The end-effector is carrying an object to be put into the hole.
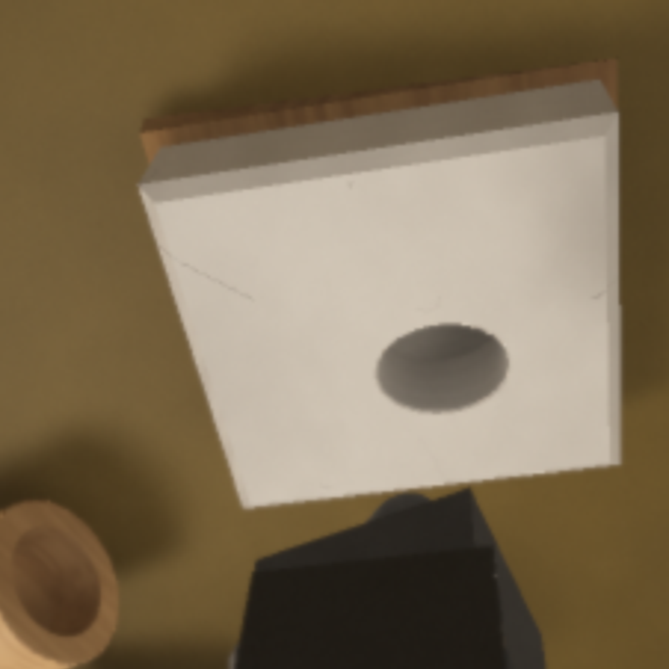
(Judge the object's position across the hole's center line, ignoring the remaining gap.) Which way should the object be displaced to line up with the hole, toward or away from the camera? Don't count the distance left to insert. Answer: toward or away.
toward
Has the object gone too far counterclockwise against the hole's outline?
Yes
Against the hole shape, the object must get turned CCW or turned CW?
CW
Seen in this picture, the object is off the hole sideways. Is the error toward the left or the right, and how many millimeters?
Toward the left, 5.1 mm
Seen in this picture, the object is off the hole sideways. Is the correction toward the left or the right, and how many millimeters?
Toward the right, 5.1 mm
